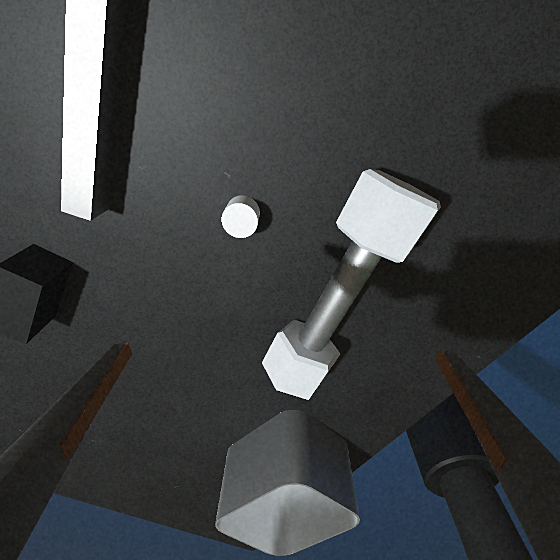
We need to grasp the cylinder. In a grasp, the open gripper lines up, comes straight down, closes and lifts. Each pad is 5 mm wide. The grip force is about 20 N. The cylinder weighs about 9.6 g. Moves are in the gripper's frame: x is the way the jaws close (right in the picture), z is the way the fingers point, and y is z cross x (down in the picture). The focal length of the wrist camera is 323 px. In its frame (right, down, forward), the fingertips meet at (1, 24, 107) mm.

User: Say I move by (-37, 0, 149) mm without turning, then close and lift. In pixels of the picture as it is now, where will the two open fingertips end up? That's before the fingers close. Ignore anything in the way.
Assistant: (167, 208) and (304, 211)

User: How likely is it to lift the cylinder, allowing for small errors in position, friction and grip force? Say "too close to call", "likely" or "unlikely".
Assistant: likely

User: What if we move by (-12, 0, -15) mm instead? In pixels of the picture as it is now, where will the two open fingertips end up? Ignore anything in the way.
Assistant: (69, 381) and (416, 389)

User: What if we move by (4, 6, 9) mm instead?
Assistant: (154, 346) and (433, 352)
